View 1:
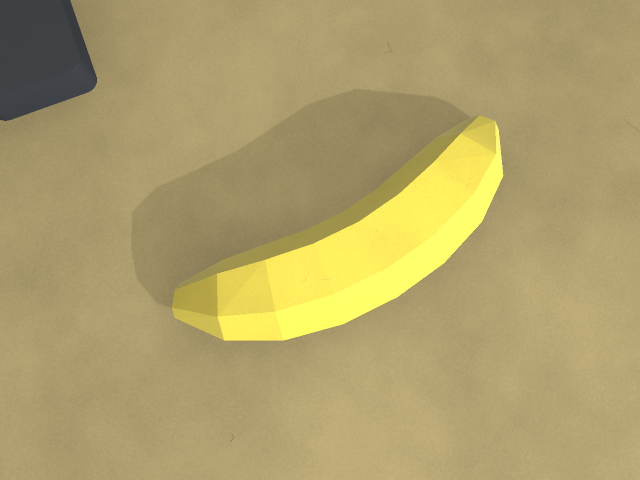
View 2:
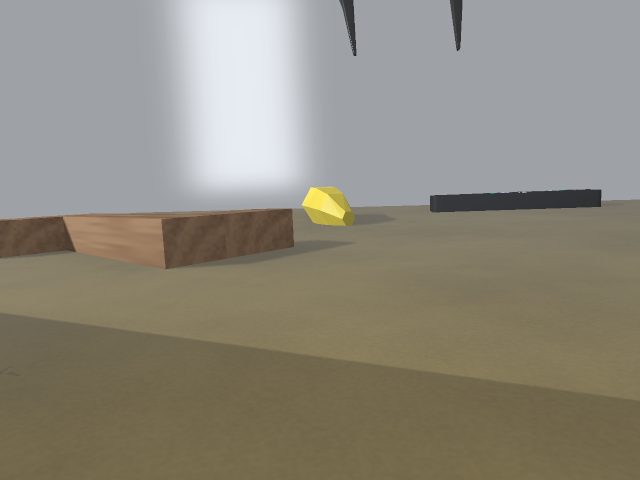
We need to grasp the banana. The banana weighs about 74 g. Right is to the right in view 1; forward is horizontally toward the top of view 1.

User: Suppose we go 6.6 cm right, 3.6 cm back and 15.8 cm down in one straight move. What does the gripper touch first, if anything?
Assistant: Nothing
